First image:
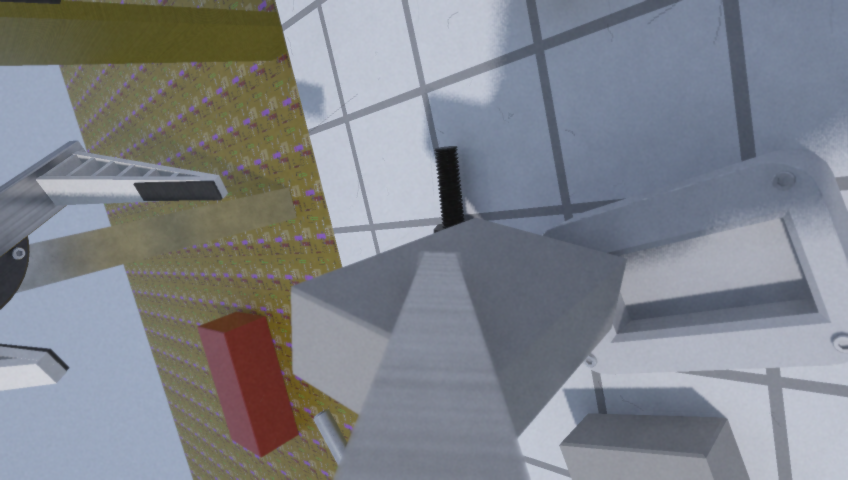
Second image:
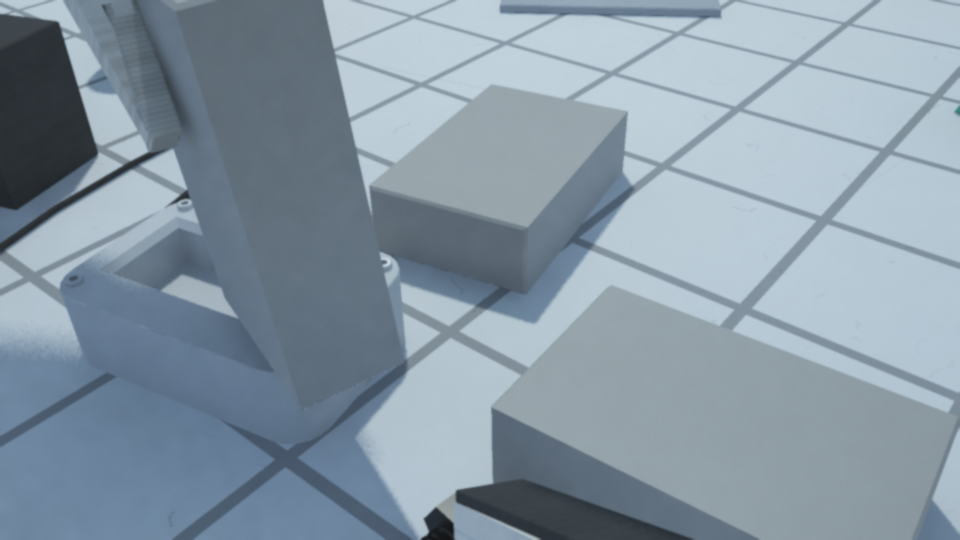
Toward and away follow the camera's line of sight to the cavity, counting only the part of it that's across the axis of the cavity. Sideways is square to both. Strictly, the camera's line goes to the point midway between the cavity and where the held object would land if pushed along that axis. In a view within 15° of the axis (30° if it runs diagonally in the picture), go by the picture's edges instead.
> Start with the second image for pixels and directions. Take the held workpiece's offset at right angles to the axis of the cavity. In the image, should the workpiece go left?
Yes
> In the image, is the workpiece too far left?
No
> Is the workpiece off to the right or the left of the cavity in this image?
The right
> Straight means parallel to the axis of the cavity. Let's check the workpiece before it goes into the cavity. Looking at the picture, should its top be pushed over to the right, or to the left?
Right
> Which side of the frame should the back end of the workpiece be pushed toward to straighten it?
Right
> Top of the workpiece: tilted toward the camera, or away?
Away
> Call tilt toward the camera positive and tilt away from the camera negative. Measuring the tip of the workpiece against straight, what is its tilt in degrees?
+5°
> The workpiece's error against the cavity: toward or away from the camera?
Toward
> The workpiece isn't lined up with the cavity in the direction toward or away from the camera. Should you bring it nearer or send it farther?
Farther
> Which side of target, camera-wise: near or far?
Near.
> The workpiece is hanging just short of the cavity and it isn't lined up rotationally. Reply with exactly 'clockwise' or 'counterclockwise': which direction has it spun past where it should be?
clockwise
